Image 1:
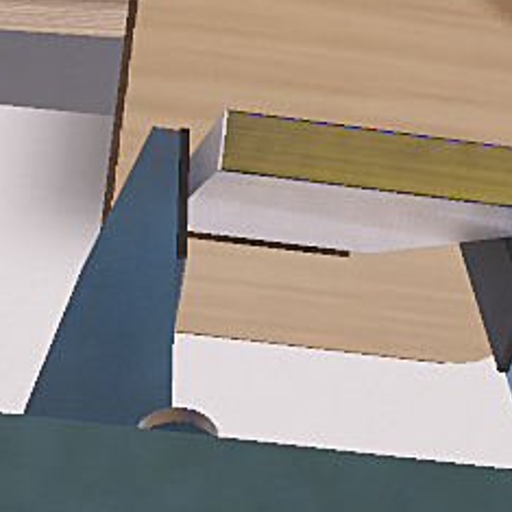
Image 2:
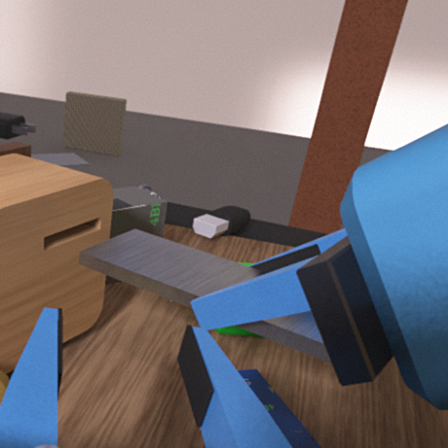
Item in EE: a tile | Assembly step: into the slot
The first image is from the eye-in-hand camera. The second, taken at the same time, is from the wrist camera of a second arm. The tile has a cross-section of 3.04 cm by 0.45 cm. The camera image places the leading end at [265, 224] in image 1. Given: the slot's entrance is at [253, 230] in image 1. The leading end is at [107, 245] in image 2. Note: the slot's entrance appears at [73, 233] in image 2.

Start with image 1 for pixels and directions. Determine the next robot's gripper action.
It's lined up and straight, so slide it straight in.

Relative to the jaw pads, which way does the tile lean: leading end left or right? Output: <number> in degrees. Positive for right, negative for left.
0

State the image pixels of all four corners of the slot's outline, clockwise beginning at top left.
[156, 202], [352, 227], [349, 257], [152, 233]

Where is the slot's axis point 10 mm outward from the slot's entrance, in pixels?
[261, 227]

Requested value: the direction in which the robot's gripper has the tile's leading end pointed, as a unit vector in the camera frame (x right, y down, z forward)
[-0.09, 0.06, 0.99]

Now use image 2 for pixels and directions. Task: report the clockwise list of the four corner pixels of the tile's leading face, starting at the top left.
[79, 251], [134, 228], [133, 240], [78, 264]

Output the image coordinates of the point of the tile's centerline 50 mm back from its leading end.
[243, 294]

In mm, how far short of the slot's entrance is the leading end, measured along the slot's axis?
15 mm

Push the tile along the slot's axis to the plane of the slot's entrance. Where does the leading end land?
[73, 233]

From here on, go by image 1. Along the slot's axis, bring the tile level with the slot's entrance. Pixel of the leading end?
[252, 229]
